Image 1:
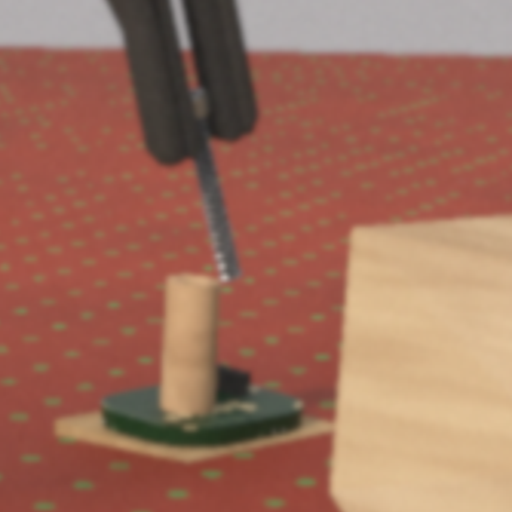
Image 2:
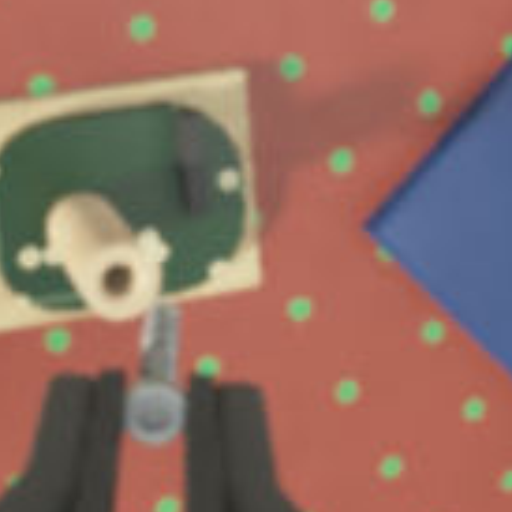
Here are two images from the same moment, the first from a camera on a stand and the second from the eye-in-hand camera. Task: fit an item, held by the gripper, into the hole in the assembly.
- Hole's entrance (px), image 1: (193, 280)
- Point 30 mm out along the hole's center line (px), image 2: (226, 428)
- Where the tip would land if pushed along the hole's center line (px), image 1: (231, 282)
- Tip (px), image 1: (231, 277)
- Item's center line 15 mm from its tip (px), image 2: (158, 370)
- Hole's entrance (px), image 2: (121, 282)
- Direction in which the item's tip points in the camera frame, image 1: [0.24, 0.95, 0.18]
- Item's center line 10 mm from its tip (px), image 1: (214, 205)
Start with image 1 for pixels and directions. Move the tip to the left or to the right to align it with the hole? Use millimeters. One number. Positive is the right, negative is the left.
-4.8
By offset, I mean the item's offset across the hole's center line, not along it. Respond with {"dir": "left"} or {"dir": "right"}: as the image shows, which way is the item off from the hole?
{"dir": "right"}
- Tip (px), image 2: (163, 314)
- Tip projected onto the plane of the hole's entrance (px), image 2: (161, 312)
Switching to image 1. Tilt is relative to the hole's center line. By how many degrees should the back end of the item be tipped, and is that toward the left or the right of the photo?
15°, toward the right.
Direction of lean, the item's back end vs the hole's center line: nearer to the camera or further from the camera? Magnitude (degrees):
8 deg nearer
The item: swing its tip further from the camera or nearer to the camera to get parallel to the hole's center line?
Nearer
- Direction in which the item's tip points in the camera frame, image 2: [0.01, 0.00, 1.00]
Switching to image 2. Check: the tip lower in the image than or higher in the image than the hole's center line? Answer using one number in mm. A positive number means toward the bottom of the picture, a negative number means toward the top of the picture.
3.2
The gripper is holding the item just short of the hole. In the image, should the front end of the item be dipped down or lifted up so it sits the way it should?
up
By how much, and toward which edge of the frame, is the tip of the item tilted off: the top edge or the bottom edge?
4° toward the bottom edge
